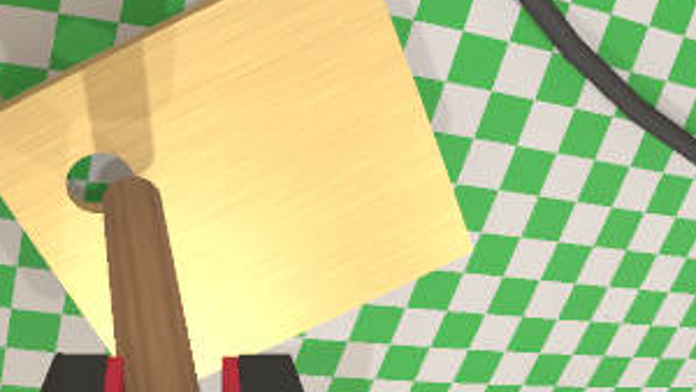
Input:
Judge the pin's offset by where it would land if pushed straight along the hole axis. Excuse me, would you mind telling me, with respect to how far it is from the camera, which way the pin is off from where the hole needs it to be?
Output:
Too far from the camera
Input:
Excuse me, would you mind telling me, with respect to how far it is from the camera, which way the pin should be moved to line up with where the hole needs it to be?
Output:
Nearer the camera
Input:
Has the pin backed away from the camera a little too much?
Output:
Yes
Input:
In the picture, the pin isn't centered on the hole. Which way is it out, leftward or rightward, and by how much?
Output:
Rightward, 6 mm
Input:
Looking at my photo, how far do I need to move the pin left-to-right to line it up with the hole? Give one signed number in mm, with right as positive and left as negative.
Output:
-6 mm
